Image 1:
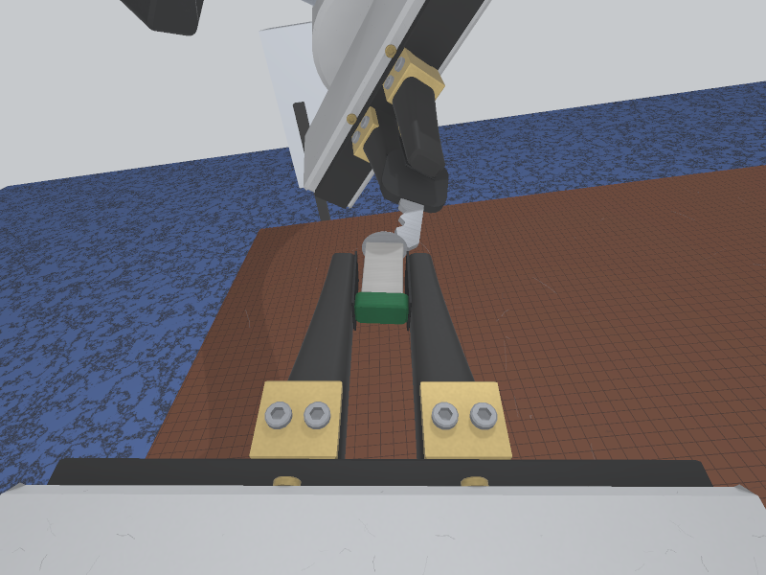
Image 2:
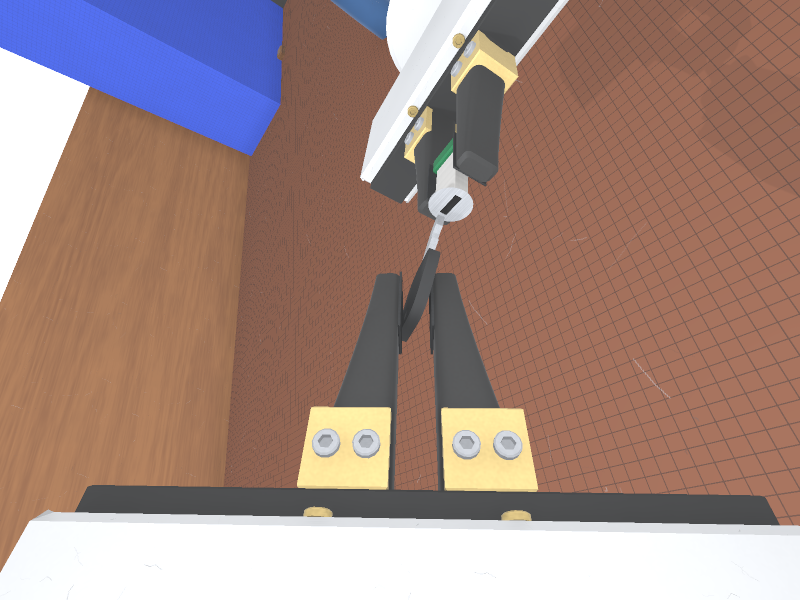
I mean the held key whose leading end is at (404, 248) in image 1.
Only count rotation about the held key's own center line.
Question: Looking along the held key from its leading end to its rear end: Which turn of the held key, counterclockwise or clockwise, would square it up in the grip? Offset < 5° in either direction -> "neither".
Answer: Clockwise

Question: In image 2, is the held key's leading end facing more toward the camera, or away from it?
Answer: Away
